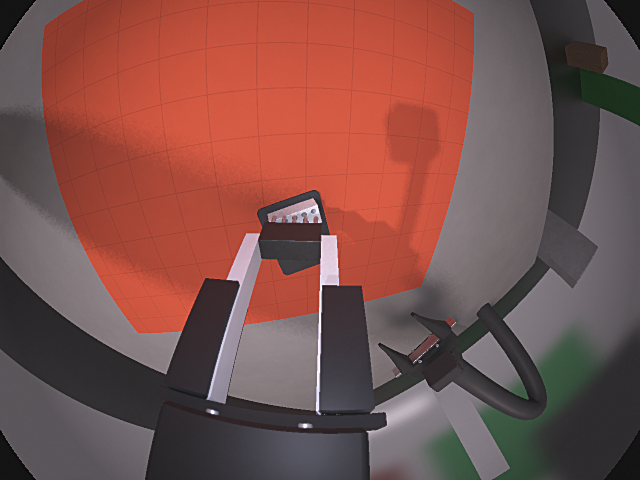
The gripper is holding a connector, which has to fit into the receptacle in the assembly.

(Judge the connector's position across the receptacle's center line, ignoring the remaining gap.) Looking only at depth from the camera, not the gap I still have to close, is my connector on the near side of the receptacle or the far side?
It's on the near side.

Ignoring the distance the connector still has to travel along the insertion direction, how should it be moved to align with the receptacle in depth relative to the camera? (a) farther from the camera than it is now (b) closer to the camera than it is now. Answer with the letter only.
a

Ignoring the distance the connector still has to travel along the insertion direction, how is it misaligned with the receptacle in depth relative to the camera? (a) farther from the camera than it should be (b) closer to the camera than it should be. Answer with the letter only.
b

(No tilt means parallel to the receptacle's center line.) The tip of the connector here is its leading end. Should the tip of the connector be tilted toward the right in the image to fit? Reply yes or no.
no

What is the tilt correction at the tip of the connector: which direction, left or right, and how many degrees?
Left, 17°

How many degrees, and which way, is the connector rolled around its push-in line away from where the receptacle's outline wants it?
14° clockwise.
